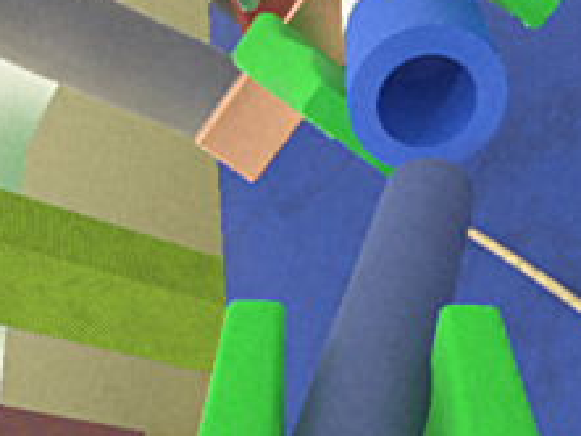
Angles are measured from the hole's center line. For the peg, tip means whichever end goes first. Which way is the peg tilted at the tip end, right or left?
Right

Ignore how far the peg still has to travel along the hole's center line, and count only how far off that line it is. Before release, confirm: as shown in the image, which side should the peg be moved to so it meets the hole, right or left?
Right

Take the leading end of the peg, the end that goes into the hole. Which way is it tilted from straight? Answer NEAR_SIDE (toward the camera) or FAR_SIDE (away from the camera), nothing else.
FAR_SIDE

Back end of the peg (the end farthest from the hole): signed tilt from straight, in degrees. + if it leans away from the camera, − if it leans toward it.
-4.3°

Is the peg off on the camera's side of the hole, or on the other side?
the other side

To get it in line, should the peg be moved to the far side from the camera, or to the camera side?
To the camera side, 8 mm.
